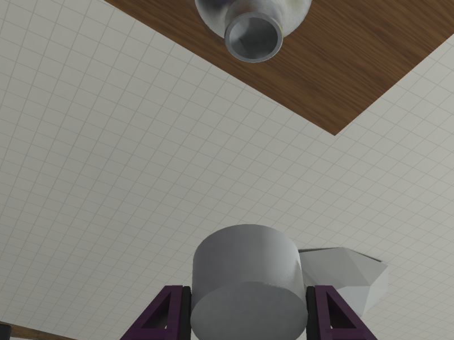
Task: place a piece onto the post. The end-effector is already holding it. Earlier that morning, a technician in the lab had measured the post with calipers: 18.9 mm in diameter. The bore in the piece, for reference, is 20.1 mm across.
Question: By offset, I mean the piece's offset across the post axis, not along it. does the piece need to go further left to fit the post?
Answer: no

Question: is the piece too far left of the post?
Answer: yes

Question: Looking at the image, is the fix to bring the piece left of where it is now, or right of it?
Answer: The fix is to bring it right.

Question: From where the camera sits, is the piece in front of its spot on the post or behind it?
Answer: behind

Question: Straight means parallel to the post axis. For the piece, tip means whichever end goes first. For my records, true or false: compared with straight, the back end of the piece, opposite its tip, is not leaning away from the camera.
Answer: True

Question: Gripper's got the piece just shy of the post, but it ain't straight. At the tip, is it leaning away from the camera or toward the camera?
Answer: Away

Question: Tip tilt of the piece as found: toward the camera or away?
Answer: As found, the tip is tilted 9° away from the camera.

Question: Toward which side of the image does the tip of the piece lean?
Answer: Left

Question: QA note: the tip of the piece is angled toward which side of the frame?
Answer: Left

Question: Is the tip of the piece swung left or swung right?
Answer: It's swung left.
